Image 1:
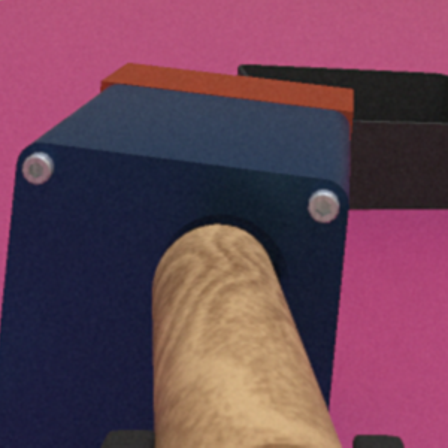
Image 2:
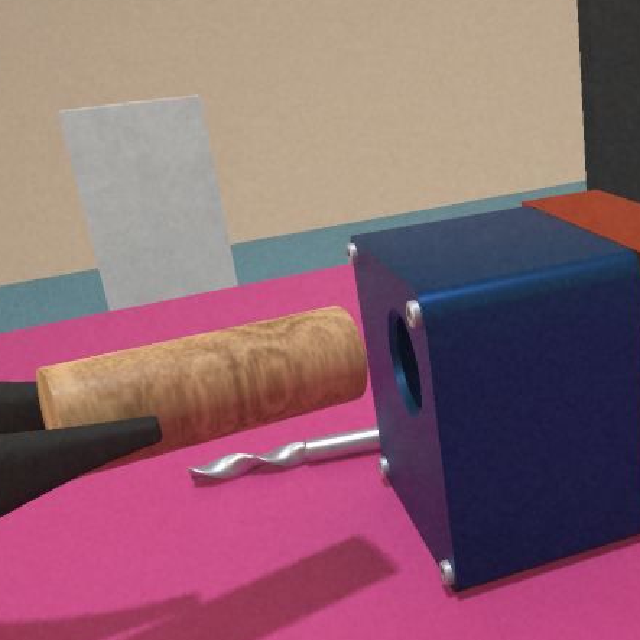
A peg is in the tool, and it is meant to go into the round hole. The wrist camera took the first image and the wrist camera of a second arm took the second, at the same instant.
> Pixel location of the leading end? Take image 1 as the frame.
(213, 286)
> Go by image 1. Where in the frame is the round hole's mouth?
(222, 281)
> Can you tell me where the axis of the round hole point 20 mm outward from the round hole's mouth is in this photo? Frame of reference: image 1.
(204, 333)
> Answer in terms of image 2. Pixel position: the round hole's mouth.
(403, 363)
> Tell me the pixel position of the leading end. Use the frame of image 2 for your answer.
(344, 353)
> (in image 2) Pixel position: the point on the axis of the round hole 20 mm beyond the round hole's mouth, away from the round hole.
(327, 380)
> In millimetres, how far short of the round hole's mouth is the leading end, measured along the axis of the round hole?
15 mm
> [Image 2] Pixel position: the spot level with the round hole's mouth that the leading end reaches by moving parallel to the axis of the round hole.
(401, 340)
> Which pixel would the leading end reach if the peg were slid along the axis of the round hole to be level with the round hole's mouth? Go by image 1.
(226, 253)
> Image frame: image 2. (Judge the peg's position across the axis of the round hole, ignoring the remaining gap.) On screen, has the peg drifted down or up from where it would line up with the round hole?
Up
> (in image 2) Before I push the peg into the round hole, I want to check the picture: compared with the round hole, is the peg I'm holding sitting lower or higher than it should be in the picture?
higher
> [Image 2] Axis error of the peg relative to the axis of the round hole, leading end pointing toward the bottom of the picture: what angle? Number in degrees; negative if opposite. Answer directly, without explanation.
-2
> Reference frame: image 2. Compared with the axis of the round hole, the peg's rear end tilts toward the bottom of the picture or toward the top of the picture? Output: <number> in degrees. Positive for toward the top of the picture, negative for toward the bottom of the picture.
-2
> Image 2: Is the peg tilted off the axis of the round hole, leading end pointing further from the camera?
Yes
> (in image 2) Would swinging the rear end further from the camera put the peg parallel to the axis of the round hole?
Yes
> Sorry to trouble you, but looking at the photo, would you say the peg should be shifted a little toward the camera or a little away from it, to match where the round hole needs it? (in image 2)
away
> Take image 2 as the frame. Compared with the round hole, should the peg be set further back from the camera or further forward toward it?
Further back
